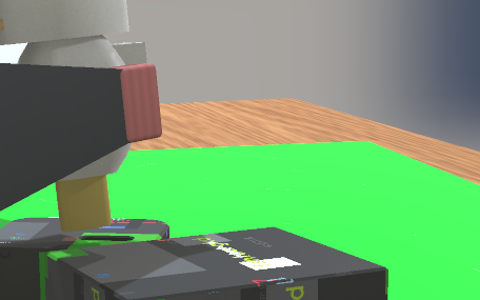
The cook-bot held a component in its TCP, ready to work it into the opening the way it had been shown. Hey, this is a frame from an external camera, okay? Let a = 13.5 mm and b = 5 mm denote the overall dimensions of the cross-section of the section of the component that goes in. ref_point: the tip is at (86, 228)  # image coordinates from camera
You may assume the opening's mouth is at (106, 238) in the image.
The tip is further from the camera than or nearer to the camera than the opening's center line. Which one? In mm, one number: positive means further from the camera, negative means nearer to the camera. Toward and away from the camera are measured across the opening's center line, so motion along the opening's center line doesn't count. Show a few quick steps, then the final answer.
Tip at (86, 228), opening at (106, 238)
Gap along the axis ≈ 3.8 mm
Pushed straight in, it lands at (86, 242)
Its miss has a component of 4.0 px nearer to the camera
Scale that way ≈ 0.81 px/mm
Offset = 4.0 / 0.81 = 4.9 mm
Answer: -4.9
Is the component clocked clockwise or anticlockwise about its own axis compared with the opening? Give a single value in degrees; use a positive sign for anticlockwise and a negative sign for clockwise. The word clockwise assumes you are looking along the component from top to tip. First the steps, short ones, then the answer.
Across its tip, its midline runs from (62, 231) to (109, 224)
Matched to the opening, that would run from (62, 229) to (110, 226)
So it's rolled about 31° anticlockwise
Answer: 31
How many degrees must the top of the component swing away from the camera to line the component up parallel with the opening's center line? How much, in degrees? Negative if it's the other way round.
-2
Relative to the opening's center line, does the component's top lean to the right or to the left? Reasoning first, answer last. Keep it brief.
Tip at (86, 228)
50 mm back along its center line: (64, 33)
If it were straight, that would be at (81, 32)
The difference has a component of 16.7 px to the left
At about 3.99 px/mm, that's 16.7 / 3.99 = 4.2 mm
Its top leans asin(4.2 / 50) = 5° that way, so its tip points to the right
Answer: left
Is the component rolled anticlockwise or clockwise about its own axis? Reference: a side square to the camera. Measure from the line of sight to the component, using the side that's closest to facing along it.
anticlockwise
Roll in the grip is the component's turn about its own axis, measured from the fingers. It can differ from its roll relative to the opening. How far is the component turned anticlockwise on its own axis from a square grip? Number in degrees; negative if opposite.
-22
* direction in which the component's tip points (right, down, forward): [0.10, 0.98, 0.18]
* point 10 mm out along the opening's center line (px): (105, 200)
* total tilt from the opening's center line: 5°
